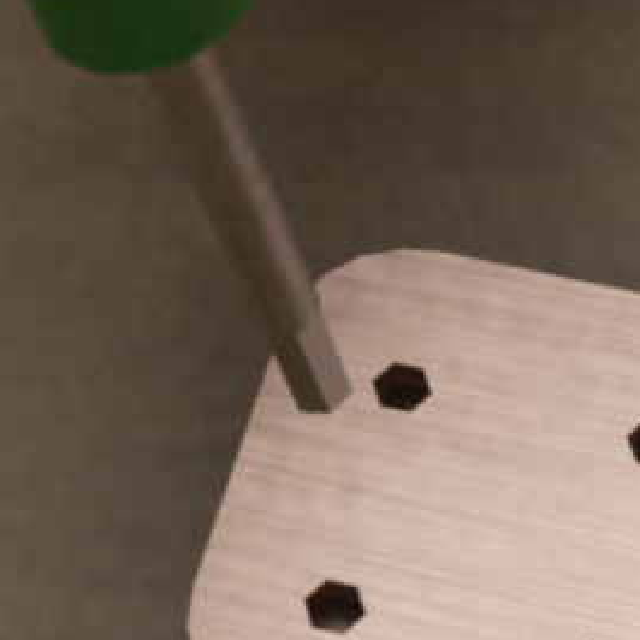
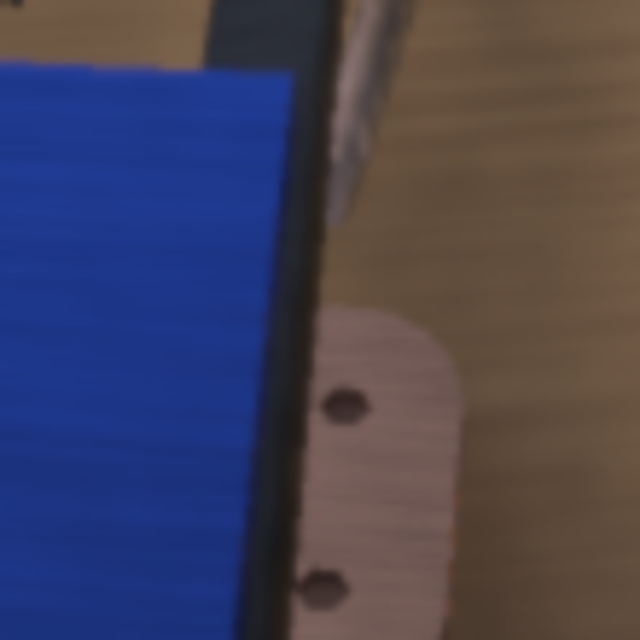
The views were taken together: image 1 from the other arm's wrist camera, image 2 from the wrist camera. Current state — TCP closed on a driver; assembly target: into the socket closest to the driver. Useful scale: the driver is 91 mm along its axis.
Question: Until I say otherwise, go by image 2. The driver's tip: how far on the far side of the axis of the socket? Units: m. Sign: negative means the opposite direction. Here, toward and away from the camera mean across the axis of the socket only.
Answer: -0.0003

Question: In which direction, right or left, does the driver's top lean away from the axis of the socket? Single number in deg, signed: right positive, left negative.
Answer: 12.6

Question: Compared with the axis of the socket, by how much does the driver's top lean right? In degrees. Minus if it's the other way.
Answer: 12.6

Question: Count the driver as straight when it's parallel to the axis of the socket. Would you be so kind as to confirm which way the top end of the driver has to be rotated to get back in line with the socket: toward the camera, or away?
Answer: Away
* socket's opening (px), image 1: x=334, y=607
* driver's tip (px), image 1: x=322, y=392
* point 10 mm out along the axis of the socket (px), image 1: x=331, y=550
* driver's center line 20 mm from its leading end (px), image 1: x=246, y=216
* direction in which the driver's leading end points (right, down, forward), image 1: [0.24, 0.51, 0.82]
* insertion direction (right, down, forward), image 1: [0.03, 0.47, 0.88]
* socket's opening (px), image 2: x=345, y=406
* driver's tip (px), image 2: x=327, y=209
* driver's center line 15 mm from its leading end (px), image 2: x=357, y=108
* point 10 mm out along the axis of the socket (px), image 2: x=340, y=352
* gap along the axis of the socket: 0.0336 m
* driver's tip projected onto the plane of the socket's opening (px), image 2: x=345, y=408
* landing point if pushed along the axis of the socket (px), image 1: x=335, y=604
